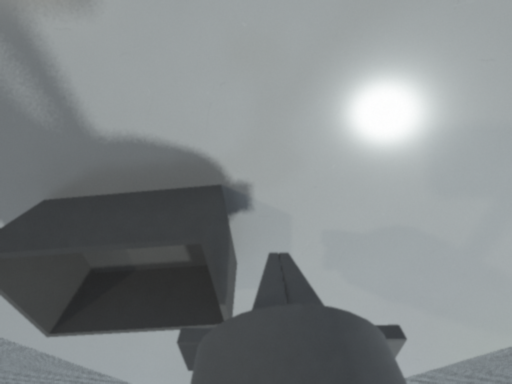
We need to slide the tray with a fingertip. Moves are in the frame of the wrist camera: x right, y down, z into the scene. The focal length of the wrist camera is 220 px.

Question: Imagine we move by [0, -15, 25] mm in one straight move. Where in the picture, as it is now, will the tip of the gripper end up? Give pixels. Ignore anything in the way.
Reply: [274, 227]

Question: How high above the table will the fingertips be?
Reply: 19 mm

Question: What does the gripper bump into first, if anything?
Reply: Nothing

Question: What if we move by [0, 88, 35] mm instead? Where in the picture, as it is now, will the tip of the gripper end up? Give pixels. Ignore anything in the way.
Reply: [273, 361]

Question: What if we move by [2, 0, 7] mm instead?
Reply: [280, 256]

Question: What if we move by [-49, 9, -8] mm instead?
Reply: [192, 279]
